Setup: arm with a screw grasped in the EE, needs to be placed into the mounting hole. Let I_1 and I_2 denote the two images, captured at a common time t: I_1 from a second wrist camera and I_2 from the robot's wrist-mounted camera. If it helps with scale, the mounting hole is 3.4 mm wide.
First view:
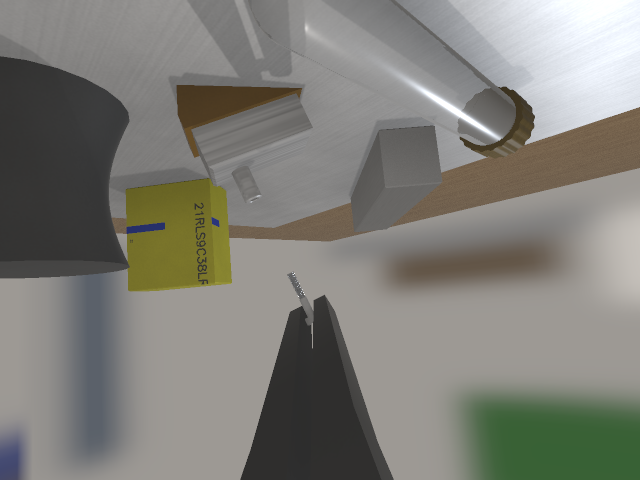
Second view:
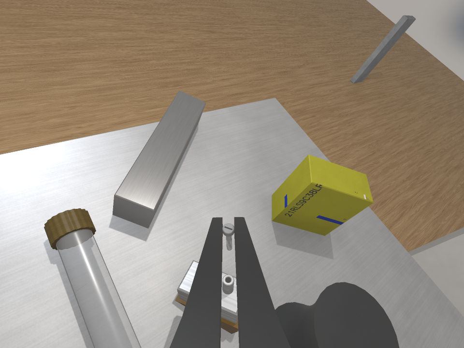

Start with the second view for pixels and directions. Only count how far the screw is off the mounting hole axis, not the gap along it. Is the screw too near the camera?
No

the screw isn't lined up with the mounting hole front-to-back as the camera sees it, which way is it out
back, away from the camera

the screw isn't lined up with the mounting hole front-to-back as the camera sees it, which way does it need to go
forward, toward the camera

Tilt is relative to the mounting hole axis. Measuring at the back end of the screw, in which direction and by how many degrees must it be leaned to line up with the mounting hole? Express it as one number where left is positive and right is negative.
-2°

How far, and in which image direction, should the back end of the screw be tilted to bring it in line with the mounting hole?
2° to the right

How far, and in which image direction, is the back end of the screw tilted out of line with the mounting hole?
2° to the left

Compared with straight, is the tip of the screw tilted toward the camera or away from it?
The tip is tilted 5° away from the camera.
